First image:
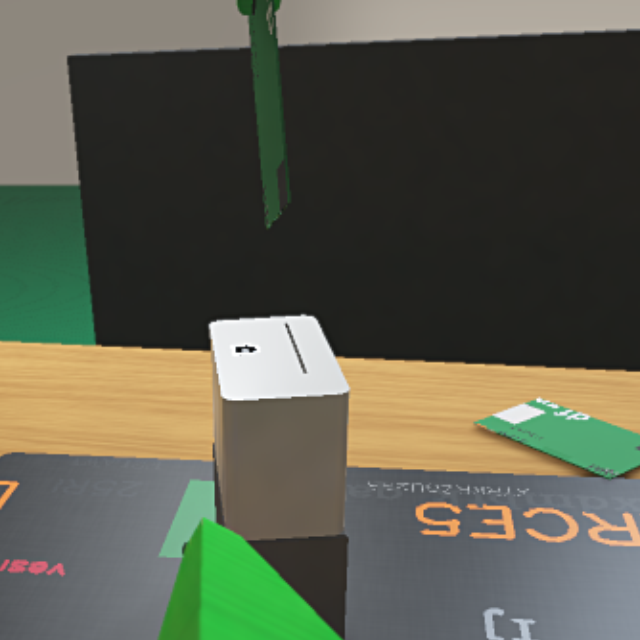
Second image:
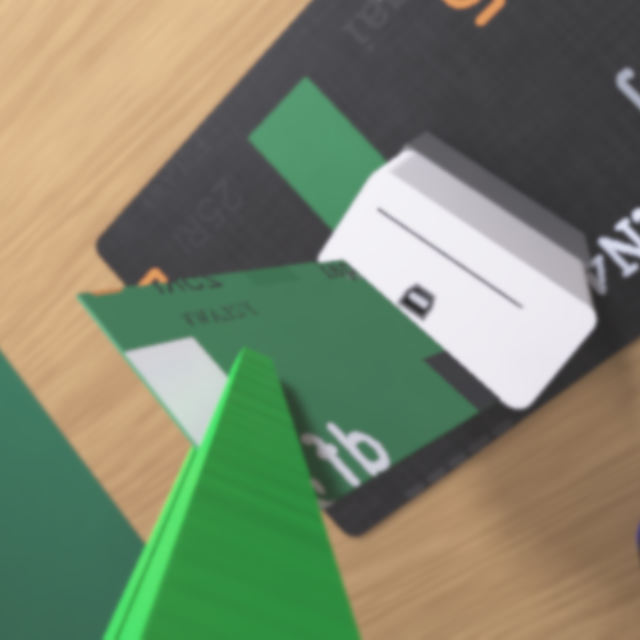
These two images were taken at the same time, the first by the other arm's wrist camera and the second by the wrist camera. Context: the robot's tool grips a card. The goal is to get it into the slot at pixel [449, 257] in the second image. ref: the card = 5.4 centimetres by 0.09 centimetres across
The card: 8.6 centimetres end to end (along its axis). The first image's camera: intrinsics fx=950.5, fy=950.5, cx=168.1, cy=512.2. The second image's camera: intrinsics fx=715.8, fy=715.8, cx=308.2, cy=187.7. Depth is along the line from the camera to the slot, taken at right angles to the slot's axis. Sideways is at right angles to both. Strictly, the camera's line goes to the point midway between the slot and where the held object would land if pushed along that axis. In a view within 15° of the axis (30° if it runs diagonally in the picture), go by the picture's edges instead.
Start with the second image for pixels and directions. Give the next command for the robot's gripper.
Swing the card's tail end 21° right, pivoting on its leading end. Shift the card 0.7 mm right and 6.2 mm to the near side. Then guide it straight in.
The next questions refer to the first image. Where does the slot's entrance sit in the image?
[295, 346]
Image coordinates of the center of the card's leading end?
[277, 217]
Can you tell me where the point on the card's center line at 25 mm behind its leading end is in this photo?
[270, 139]
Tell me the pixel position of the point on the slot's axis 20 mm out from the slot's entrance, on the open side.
[295, 291]
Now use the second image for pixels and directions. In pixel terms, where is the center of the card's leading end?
[416, 324]
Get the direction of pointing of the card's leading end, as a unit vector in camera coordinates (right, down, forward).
[0.59, 0.01, 0.81]
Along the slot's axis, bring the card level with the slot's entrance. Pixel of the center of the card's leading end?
[439, 273]
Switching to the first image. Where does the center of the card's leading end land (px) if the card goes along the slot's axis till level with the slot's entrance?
[277, 347]
